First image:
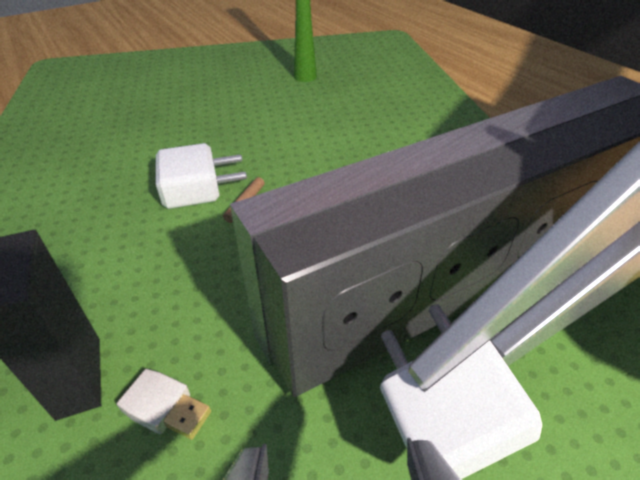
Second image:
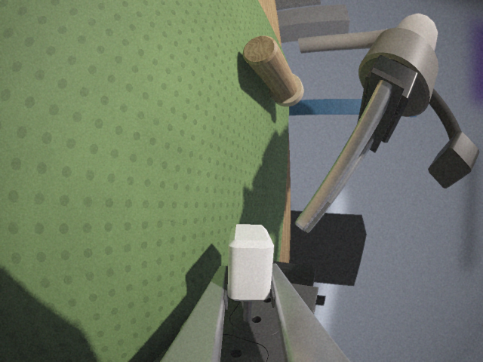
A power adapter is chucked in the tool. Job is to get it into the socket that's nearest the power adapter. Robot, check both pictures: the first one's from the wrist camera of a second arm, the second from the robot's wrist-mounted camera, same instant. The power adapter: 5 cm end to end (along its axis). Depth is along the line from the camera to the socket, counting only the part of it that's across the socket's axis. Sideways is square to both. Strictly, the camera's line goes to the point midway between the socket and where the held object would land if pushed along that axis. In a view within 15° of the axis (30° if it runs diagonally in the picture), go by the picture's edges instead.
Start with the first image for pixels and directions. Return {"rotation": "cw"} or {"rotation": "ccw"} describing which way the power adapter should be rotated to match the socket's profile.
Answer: {"rotation": "cw"}
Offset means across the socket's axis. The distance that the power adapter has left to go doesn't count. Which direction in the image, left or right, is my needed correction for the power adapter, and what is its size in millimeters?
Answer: Left, 7 mm
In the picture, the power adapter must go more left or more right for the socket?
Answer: More left
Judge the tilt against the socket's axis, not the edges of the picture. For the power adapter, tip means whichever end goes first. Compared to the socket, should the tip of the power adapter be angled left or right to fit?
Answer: Left.
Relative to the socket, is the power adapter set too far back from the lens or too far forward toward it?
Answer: Too far back from the lens, 10 mm.
